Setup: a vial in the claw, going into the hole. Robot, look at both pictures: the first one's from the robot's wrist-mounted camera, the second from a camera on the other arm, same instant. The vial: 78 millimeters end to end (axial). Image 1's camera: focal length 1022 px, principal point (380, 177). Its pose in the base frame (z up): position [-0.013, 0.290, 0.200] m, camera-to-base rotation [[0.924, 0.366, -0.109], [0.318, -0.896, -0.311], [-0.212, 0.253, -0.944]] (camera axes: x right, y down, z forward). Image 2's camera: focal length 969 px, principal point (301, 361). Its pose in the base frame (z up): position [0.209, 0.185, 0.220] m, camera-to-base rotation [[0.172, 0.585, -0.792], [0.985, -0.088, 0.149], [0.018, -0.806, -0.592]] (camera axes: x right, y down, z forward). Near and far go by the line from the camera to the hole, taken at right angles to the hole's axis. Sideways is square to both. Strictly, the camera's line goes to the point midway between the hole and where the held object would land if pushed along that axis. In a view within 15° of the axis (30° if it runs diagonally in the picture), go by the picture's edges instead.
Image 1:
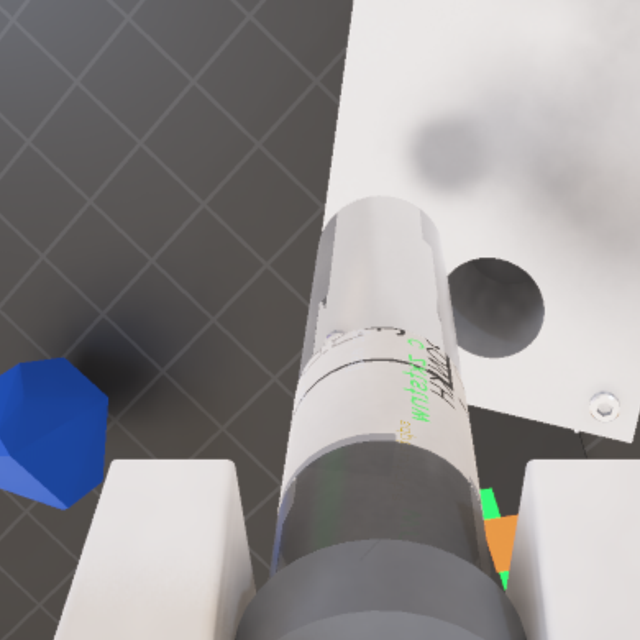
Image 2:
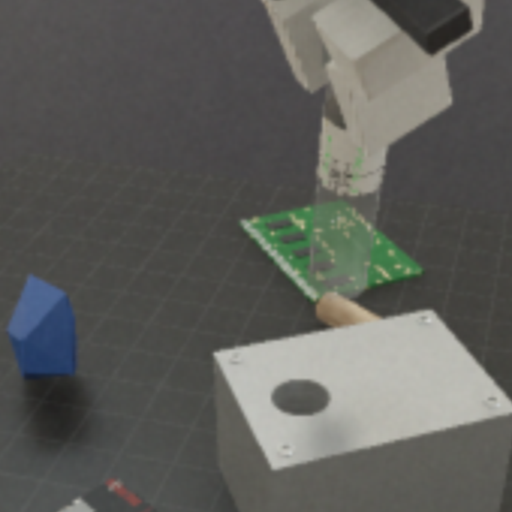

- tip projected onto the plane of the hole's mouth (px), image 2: (333, 358)

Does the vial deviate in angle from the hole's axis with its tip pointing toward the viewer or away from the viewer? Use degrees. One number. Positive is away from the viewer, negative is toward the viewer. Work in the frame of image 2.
+12.4

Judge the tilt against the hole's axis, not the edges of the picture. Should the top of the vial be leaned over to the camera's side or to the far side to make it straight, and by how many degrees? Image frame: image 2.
To the far side, 12.4 degrees.
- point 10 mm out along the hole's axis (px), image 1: (483, 333)
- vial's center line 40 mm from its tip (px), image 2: (350, 169)
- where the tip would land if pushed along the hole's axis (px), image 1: (416, 196)
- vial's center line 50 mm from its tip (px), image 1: (380, 474)

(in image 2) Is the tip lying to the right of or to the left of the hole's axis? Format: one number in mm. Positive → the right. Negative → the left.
+9.2

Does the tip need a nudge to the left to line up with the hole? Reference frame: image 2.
yes
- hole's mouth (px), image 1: (490, 308)
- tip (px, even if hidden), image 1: (380, 251)
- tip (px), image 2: (336, 281)
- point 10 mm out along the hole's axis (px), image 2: (301, 369)

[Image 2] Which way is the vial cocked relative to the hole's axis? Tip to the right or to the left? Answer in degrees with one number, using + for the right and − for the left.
-3.0
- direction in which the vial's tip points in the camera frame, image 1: [0.00, -0.32, 0.95]
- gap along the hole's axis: 27.2 mm

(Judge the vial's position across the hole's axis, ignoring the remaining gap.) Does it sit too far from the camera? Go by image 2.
Yes.
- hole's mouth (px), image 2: (300, 397)
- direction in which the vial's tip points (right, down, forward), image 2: [-0.06, 0.66, 0.75]

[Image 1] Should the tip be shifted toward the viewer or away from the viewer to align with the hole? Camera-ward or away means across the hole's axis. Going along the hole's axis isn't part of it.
away
